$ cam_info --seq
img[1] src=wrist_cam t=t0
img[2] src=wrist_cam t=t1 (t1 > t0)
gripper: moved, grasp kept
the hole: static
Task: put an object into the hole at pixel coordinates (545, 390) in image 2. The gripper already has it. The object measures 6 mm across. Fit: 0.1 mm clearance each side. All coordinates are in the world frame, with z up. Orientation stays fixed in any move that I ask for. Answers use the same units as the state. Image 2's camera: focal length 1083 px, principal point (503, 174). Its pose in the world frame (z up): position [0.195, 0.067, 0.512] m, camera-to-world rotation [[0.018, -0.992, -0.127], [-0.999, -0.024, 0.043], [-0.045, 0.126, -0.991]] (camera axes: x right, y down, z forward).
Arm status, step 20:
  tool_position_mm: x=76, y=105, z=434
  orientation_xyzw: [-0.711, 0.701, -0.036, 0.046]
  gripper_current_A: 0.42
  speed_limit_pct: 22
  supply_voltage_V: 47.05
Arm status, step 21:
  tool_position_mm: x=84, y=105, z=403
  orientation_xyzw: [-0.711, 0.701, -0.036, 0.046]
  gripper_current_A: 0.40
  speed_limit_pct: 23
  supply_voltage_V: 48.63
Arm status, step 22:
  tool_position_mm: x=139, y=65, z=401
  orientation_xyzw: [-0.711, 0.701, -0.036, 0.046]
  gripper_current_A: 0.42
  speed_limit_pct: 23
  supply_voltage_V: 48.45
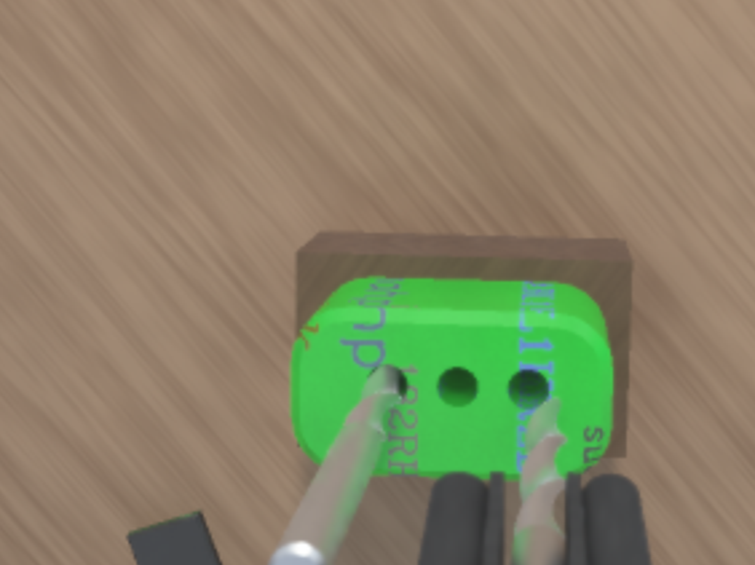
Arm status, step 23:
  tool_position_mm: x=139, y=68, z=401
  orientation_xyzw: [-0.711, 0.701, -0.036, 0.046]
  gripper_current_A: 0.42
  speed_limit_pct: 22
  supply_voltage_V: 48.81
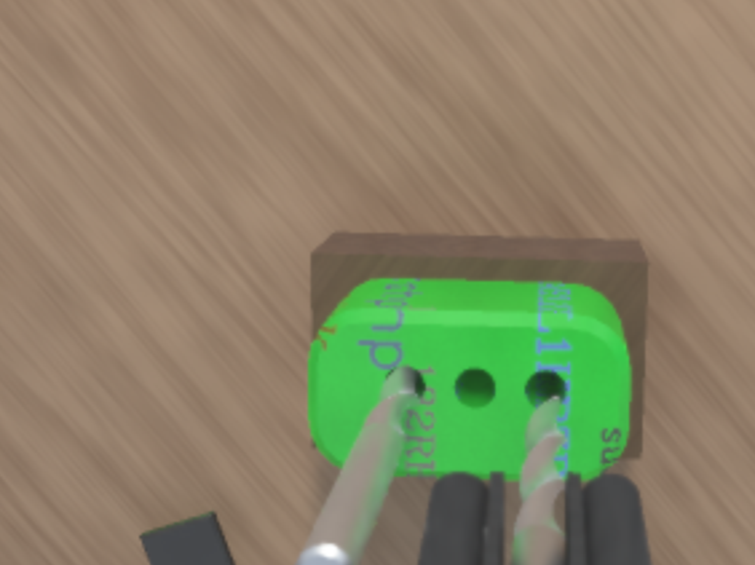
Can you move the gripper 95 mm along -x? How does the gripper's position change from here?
x=-95, y=0, z=0

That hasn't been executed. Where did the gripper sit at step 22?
x=139, y=65, z=401
